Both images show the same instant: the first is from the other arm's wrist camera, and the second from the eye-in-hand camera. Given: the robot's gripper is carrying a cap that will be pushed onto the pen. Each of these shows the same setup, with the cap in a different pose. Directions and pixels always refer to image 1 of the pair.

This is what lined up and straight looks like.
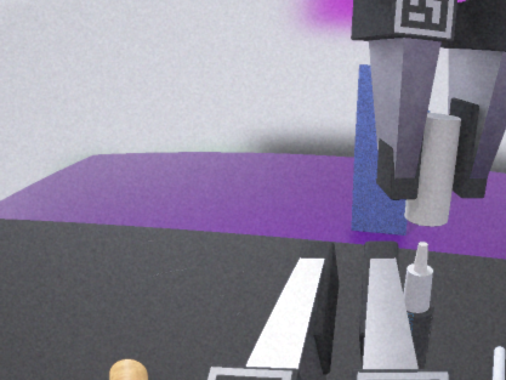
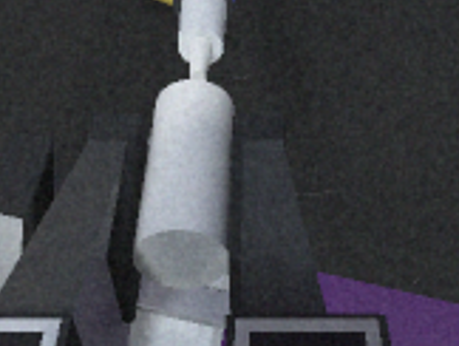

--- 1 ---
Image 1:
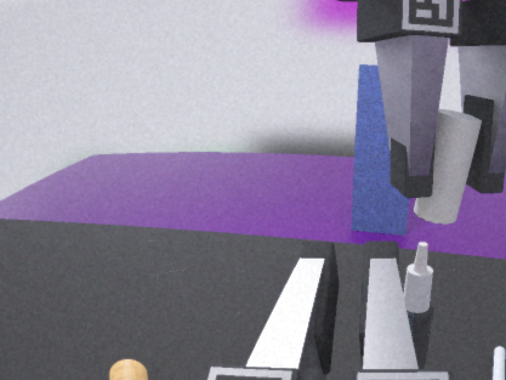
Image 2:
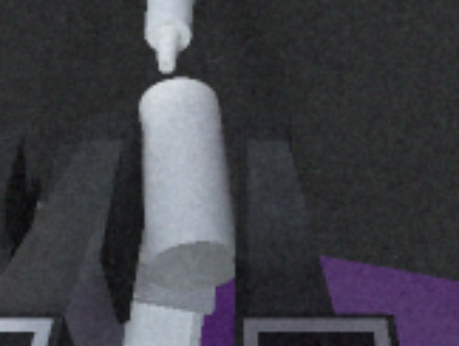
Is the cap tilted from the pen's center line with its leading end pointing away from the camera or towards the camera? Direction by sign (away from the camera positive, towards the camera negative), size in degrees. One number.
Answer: 1.1
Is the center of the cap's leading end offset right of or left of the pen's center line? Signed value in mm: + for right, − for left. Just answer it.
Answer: 3
